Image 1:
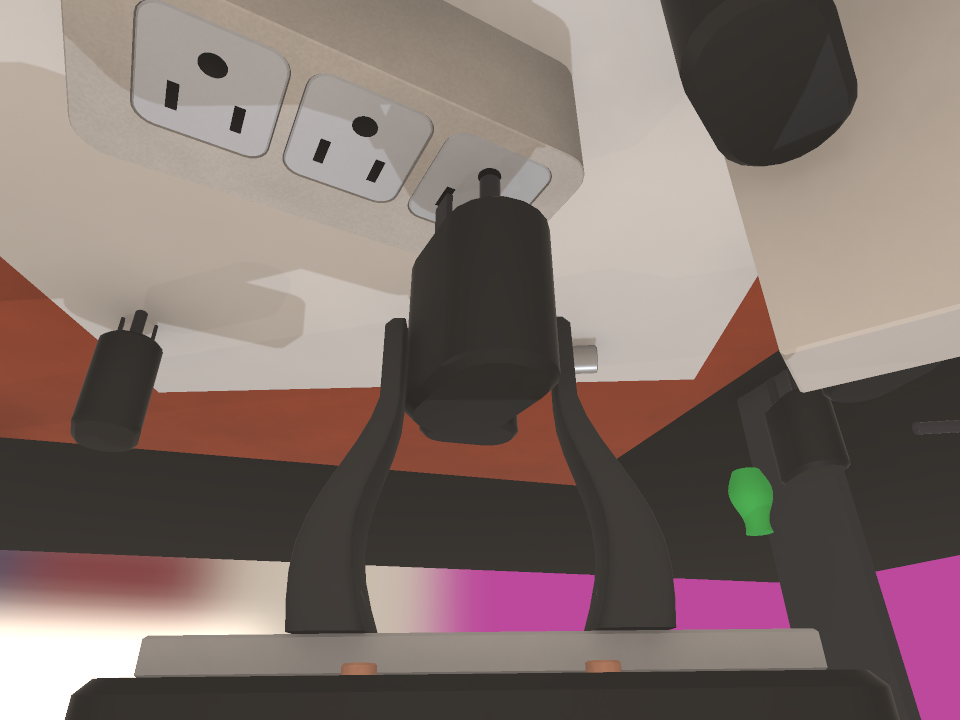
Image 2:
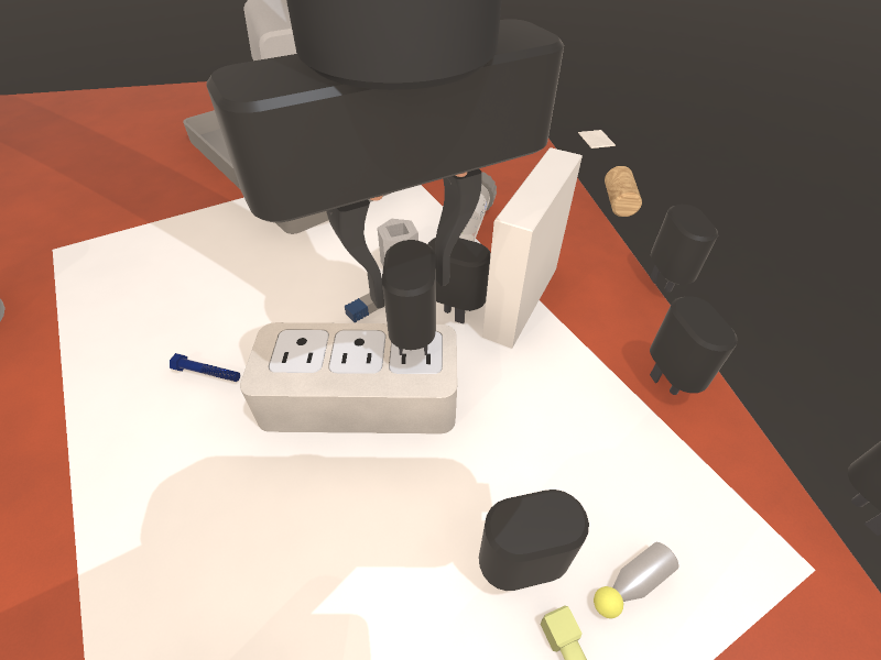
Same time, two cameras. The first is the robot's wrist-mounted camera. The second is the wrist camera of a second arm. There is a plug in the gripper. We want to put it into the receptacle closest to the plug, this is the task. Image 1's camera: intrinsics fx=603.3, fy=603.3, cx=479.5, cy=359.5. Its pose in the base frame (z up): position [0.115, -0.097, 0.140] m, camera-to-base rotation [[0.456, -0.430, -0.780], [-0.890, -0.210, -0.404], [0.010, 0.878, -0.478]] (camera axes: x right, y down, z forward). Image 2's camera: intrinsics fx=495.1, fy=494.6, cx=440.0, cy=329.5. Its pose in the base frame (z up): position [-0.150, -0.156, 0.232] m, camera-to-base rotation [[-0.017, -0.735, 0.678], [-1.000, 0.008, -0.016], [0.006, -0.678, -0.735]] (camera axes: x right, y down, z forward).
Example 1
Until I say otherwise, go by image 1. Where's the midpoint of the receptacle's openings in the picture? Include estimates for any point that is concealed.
(477, 192)
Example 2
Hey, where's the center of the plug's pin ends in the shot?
(477, 196)
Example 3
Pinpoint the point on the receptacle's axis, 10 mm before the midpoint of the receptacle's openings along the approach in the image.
(478, 224)
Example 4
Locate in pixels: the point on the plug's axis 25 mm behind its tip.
(477, 282)
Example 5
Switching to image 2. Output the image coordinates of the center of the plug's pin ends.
(414, 343)
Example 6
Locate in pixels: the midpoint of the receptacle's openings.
(416, 351)
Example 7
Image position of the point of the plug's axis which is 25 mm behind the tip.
(412, 309)
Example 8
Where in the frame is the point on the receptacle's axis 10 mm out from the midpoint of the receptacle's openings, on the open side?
(415, 338)
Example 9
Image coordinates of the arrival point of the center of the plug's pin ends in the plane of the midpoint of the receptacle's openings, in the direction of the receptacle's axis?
(414, 348)
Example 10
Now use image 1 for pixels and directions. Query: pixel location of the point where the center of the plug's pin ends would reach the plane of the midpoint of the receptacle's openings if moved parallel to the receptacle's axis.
(477, 185)
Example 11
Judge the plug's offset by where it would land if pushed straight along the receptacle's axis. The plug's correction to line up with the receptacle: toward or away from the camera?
Away
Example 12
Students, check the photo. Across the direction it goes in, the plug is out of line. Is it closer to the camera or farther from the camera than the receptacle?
Closer
